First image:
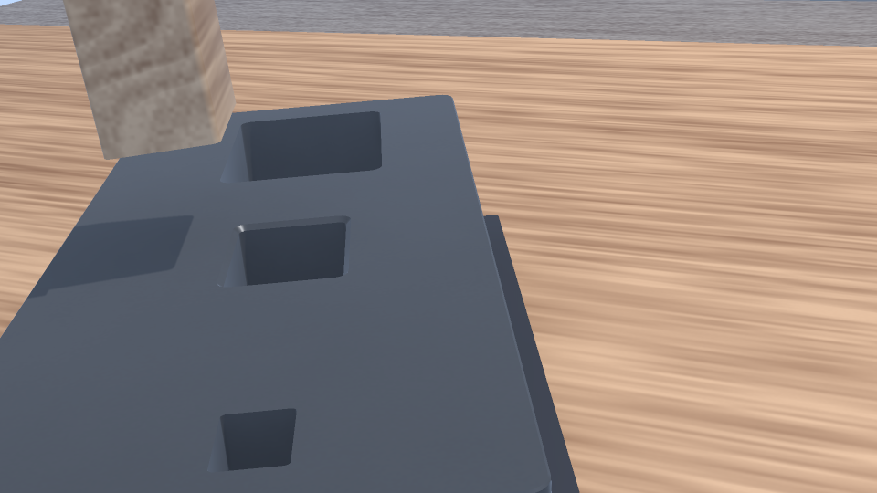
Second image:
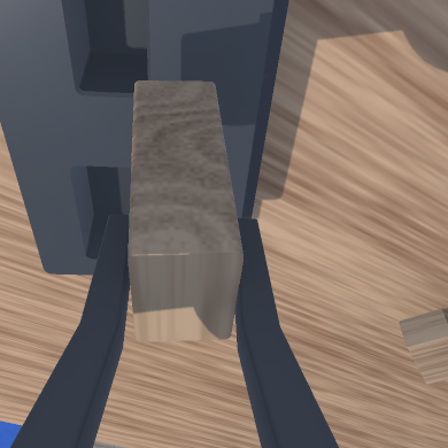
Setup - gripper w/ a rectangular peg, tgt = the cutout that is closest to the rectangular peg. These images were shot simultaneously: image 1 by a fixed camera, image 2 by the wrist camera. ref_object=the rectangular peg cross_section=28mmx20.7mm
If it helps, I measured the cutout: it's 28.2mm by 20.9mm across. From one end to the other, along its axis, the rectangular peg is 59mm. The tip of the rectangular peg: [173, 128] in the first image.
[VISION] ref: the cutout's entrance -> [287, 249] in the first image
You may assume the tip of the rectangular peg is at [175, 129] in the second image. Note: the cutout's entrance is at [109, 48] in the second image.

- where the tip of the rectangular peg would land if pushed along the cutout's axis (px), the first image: [191, 235]
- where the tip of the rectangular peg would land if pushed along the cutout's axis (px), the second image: [177, 88]
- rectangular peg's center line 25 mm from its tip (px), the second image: [178, 188]
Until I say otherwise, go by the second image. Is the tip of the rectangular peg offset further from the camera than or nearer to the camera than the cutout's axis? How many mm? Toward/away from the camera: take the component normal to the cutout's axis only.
further, 7.9 mm
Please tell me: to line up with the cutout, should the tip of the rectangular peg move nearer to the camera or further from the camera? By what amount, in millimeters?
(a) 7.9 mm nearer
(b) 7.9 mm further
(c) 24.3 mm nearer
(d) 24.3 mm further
a
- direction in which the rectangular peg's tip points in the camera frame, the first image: [0.14, 0.91, 0.38]
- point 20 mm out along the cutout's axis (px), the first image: [273, 144]
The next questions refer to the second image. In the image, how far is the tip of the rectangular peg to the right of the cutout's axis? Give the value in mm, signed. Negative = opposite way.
20.8
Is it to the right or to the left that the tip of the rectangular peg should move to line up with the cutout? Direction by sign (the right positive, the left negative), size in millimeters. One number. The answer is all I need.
-20.8
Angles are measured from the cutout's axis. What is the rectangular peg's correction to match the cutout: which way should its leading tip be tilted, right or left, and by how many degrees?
Right, 3 degrees
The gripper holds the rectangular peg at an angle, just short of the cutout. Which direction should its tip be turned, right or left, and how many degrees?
Right, 3 degrees
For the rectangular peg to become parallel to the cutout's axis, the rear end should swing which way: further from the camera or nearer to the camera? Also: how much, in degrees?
further, 1 deg
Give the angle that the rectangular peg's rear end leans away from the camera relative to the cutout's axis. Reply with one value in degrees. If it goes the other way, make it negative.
-1
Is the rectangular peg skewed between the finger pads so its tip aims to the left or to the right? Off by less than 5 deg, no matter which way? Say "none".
none
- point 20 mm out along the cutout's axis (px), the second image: [100, 84]
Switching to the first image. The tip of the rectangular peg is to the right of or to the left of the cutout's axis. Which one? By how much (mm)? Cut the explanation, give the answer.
left, 17.1 mm
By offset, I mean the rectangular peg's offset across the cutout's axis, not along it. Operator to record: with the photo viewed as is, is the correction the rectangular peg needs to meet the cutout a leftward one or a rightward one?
Rightward
